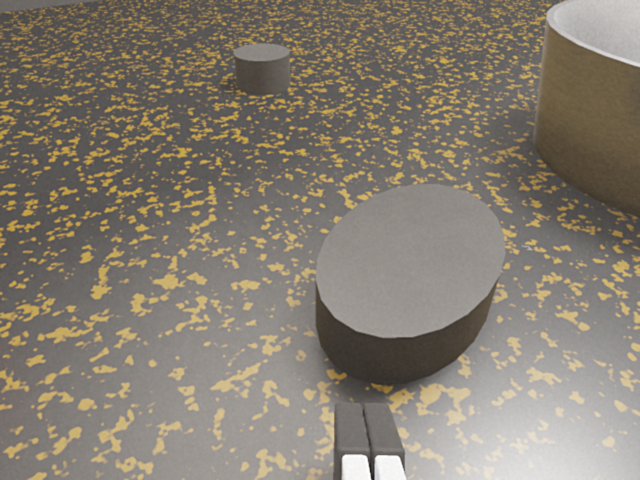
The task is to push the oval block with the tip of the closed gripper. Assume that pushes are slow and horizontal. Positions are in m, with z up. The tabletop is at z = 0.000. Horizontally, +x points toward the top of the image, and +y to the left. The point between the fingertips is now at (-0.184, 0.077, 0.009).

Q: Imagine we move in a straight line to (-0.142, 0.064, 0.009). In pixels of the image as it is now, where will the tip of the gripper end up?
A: (393, 323)

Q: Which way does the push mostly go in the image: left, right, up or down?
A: up

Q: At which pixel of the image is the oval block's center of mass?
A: (410, 269)

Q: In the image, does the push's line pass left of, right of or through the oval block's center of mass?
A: Through it

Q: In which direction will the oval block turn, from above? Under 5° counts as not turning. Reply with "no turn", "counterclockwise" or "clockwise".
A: no turn
